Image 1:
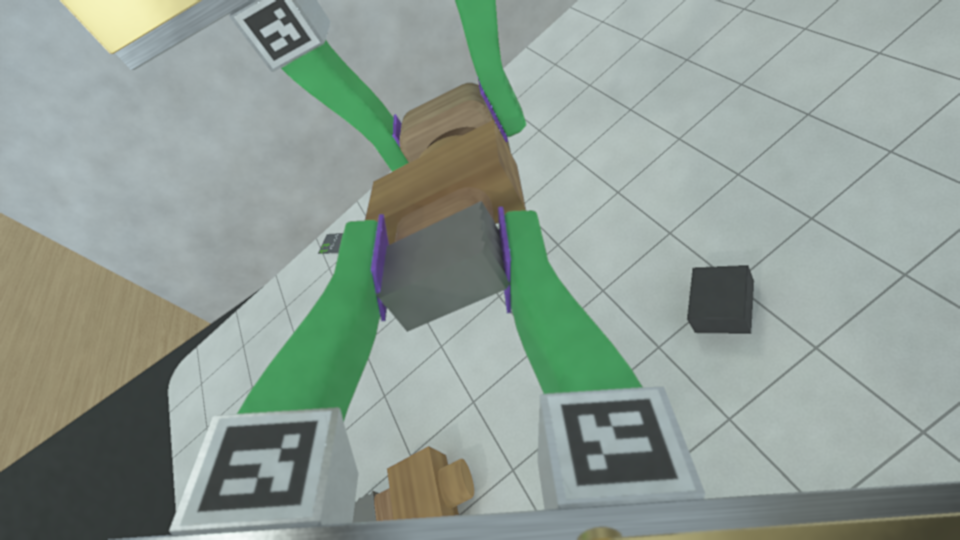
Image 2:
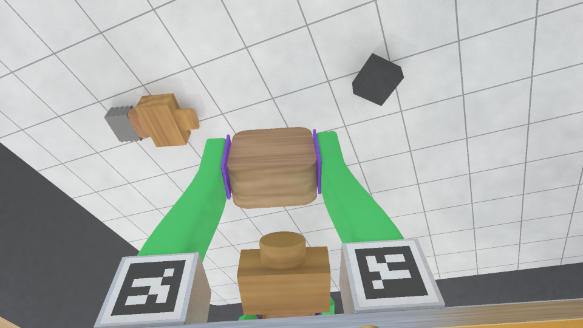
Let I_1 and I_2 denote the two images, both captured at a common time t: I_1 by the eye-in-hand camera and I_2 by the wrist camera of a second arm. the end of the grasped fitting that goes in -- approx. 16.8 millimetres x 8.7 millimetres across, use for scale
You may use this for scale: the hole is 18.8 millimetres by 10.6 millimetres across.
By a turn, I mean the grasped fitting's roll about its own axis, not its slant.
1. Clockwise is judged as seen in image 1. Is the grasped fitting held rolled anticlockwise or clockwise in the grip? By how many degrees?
Anticlockwise, 25°
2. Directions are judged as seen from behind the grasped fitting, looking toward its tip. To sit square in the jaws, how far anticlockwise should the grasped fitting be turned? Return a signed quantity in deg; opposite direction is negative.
-25
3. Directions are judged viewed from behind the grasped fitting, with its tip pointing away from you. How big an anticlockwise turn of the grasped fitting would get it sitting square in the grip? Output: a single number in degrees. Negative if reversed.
-25
